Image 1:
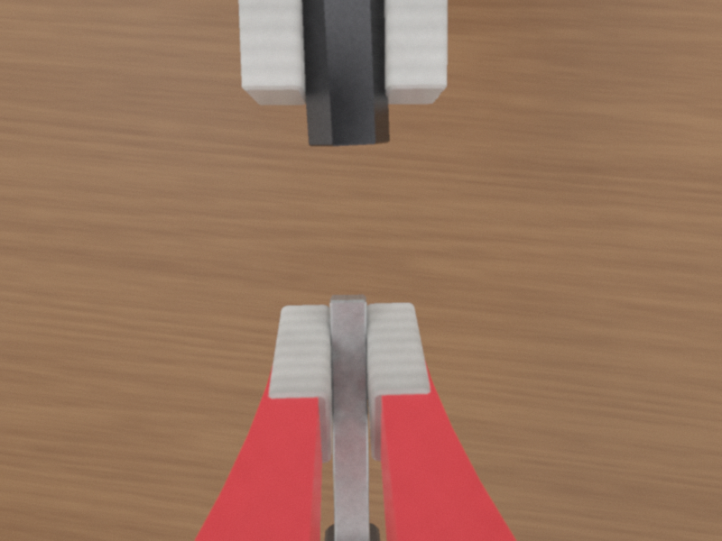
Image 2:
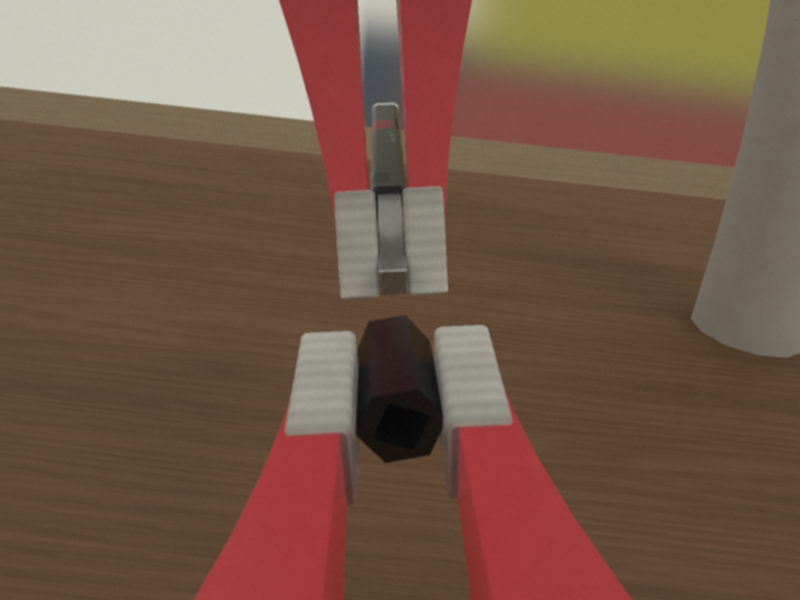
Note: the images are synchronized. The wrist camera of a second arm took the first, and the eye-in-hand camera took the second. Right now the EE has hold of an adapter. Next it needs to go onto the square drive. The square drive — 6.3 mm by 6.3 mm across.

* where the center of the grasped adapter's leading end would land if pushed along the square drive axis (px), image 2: (390, 276)
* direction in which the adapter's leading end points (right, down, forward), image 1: [0.04, 0.97, 0.24]
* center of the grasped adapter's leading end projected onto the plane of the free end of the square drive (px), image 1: (352, 298)
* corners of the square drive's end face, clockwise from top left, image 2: (378, 270), (407, 269), (408, 294), (379, 295)
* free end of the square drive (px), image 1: (348, 297)
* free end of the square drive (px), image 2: (393, 282)
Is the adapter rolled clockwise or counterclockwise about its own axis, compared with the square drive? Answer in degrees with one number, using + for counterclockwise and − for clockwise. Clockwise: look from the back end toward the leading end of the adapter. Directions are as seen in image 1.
-23
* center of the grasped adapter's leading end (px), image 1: (349, 144)
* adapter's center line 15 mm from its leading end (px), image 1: (344, 50)
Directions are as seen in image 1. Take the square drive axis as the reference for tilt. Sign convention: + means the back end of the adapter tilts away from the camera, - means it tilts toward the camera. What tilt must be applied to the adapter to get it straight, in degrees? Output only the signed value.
+7
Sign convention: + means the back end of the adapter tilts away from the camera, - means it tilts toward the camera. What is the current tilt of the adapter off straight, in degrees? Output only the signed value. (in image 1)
-7
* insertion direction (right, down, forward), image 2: [-0.04, -0.51, 0.86]
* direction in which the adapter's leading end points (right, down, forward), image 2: [-0.08, -0.40, 0.91]
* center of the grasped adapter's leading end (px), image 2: (392, 346)
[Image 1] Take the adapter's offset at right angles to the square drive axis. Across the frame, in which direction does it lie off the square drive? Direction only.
right
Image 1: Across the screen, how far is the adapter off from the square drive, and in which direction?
1 mm to the right
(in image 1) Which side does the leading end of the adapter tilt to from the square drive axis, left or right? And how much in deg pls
2° right
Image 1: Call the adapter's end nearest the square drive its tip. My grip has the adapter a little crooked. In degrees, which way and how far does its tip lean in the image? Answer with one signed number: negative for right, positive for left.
-2°
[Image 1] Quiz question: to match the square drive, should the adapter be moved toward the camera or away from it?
Away from it
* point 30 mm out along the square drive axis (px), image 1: (345, 123)
